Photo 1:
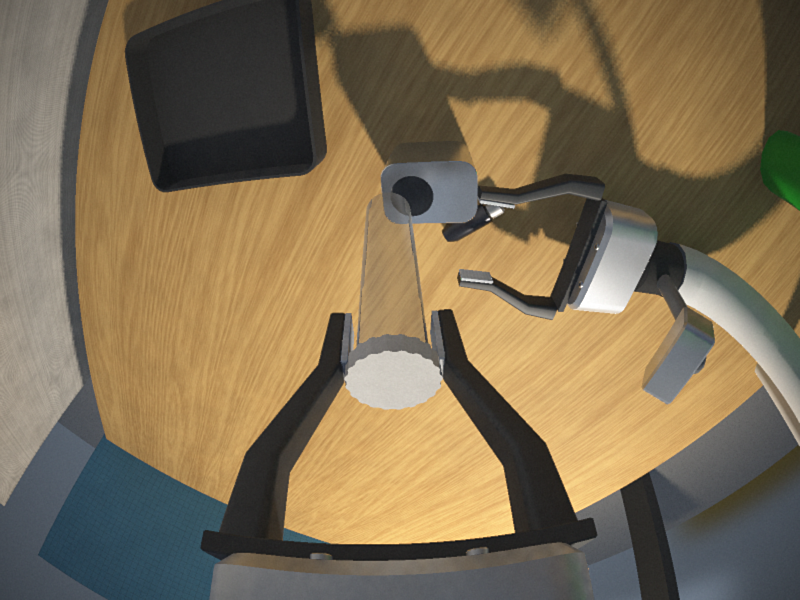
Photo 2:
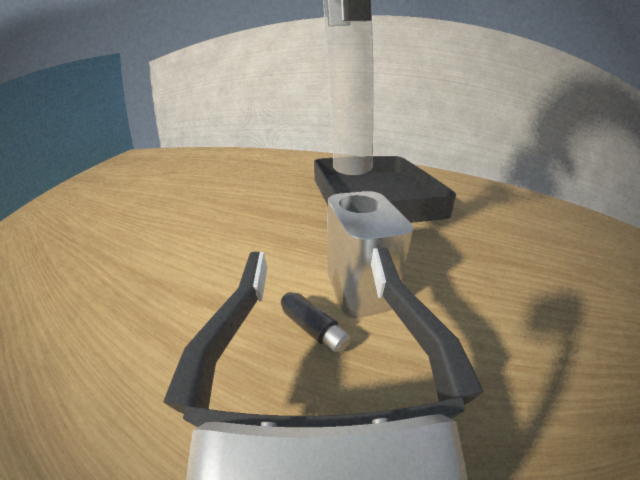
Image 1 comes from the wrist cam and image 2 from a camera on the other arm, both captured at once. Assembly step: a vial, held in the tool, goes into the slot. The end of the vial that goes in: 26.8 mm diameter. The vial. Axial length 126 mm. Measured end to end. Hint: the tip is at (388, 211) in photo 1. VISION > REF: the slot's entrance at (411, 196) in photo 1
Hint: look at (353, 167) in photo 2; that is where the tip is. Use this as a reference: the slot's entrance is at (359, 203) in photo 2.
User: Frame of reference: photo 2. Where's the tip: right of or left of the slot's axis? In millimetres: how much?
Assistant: Left, 5.9 mm
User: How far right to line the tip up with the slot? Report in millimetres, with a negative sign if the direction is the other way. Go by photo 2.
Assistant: 5.9
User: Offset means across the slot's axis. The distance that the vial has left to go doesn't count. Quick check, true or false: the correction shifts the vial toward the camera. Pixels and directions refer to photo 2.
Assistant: True
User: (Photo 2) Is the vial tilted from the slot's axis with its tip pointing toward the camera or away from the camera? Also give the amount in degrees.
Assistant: Away, 9°
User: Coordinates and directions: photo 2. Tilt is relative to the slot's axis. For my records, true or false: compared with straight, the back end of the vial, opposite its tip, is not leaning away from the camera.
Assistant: True
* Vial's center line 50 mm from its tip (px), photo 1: (389, 257)
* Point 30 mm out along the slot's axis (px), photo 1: (408, 213)
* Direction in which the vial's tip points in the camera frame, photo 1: [-0.02, -0.64, 0.77]
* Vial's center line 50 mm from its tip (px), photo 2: (351, 95)
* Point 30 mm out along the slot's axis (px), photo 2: (362, 161)
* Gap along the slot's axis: 22.2 mm
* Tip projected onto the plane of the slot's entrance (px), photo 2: (351, 196)
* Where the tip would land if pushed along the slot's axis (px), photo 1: (392, 199)
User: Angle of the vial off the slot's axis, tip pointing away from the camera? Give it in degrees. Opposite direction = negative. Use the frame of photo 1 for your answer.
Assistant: -3
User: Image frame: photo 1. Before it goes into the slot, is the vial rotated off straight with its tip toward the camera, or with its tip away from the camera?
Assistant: It's rotated with its tip toward the camera.
